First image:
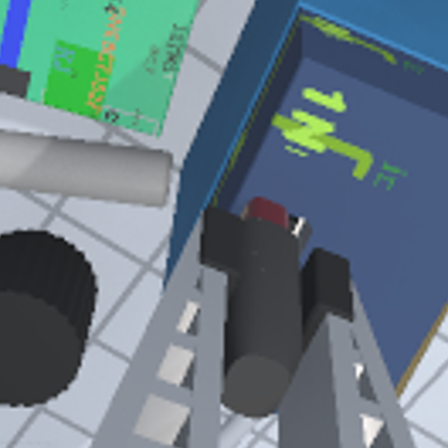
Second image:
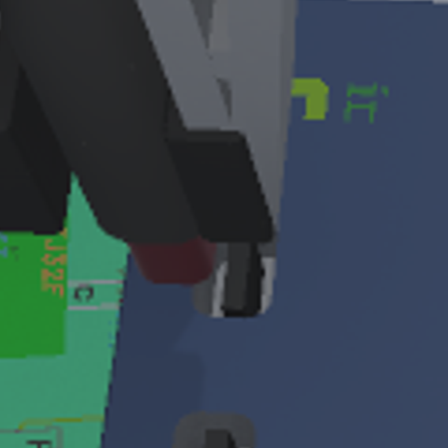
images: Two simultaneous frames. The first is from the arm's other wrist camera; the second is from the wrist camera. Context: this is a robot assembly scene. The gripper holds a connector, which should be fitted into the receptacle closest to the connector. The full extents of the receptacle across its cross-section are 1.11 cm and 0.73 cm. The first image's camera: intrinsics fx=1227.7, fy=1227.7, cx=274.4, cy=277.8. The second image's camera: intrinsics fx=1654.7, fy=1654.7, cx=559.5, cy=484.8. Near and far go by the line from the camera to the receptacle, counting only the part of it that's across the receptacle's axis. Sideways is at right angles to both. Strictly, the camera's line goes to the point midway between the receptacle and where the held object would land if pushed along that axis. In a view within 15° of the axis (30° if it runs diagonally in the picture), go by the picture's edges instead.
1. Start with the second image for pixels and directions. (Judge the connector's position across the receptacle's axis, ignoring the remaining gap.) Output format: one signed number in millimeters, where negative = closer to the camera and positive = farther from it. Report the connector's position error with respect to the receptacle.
4
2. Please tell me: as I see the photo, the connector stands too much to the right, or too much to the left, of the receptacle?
Too much to the left
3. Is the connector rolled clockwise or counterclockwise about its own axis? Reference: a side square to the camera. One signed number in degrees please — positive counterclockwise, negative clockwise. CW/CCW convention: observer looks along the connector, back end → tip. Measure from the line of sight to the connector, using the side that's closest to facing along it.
-24.8
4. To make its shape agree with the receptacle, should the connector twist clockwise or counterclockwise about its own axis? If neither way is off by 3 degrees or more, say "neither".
neither
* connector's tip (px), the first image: (258, 228)
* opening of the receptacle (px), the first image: (281, 244)
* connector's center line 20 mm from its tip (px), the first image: (256, 291)
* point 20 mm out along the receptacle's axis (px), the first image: (282, 308)
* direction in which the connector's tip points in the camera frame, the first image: [0.00, -0.50, 0.87]
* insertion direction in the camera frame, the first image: [0.00, -0.50, 0.87]
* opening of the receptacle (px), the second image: (235, 263)
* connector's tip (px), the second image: (180, 233)
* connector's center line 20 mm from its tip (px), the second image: (133, 111)
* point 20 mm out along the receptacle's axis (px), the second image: (196, 145)
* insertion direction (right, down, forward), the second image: [-0.02, 0.35, 0.94]
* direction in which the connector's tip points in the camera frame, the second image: [-0.02, 0.35, 0.94]
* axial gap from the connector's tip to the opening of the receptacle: 2 mm
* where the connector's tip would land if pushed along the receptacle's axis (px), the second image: (184, 242)
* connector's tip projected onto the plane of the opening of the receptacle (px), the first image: (258, 223)
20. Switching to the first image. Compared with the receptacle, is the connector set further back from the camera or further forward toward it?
Further forward
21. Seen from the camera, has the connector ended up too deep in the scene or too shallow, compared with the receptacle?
Too shallow
